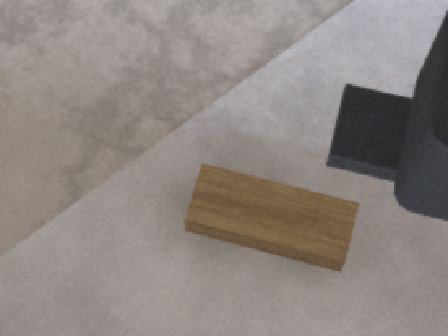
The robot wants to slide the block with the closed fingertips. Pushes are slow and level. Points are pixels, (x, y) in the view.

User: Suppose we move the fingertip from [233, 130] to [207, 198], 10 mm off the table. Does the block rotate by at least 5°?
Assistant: Yes
